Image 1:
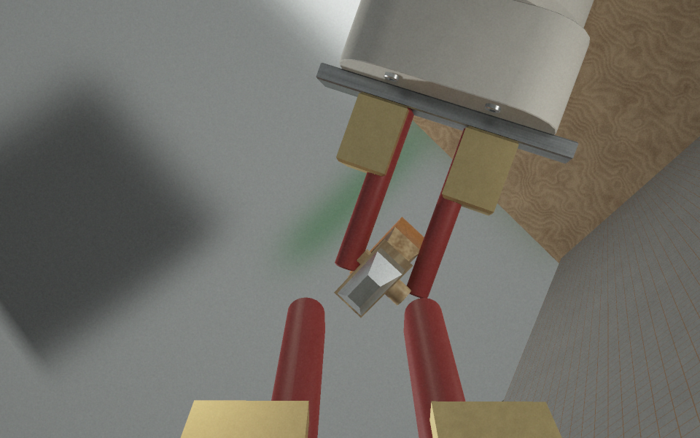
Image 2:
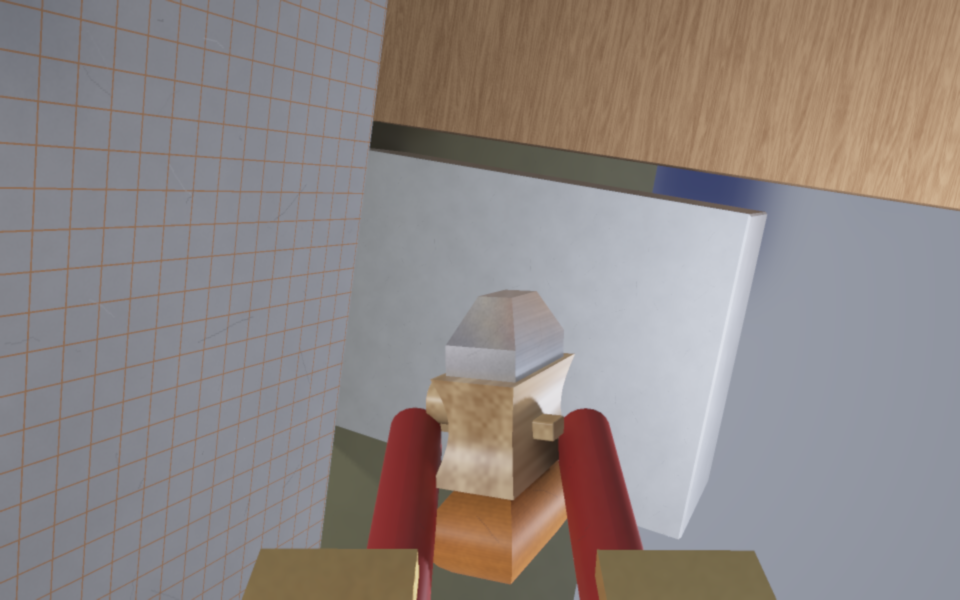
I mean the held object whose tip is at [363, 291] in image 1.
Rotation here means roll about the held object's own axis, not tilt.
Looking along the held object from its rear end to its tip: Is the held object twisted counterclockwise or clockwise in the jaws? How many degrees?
Counterclockwise, 24°
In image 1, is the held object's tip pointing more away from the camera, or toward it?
Toward
